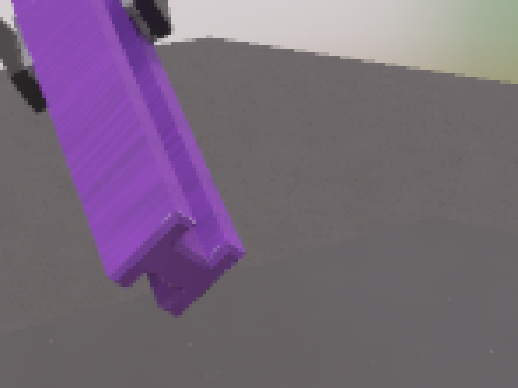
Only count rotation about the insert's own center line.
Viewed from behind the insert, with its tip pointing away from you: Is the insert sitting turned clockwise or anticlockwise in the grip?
clockwise
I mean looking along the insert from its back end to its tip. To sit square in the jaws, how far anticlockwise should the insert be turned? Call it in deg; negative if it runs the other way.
+17
